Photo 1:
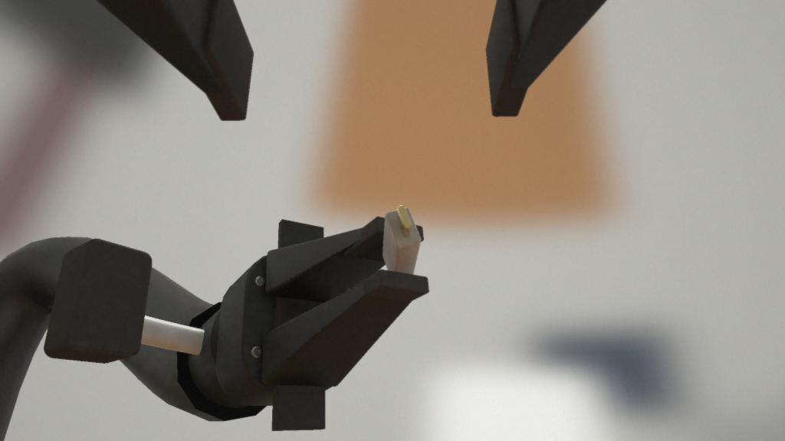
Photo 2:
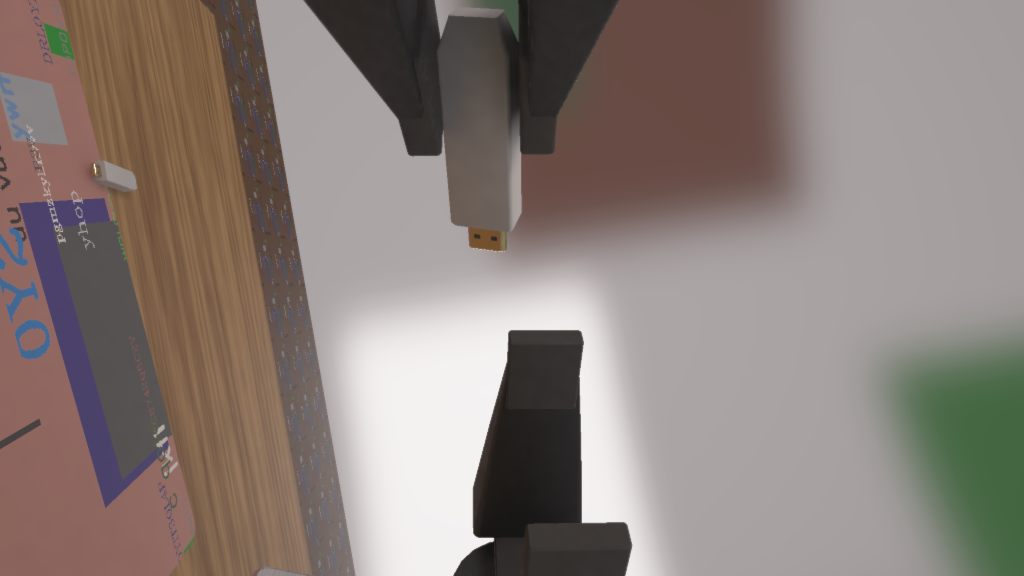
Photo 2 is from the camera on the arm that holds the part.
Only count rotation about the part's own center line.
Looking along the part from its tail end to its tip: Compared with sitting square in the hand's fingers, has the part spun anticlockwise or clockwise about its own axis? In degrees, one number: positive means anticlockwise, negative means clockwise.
-15
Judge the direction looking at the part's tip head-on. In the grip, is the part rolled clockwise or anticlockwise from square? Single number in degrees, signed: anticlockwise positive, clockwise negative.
15
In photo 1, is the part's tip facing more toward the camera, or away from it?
toward
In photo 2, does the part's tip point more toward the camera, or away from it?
away
